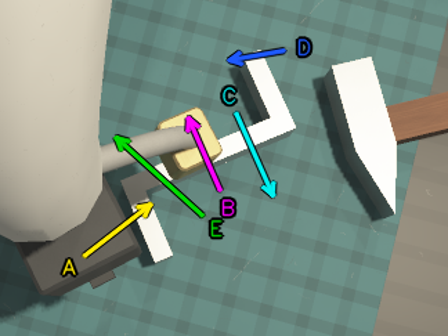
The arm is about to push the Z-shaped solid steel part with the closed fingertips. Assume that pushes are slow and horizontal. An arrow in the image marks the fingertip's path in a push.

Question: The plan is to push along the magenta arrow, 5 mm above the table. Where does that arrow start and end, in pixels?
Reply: From (220, 189) to (188, 118)

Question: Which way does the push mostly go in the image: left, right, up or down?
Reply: up

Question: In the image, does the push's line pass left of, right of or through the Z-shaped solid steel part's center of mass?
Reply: Through it

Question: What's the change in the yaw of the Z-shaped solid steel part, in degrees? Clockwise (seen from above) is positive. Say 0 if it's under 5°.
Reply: 0
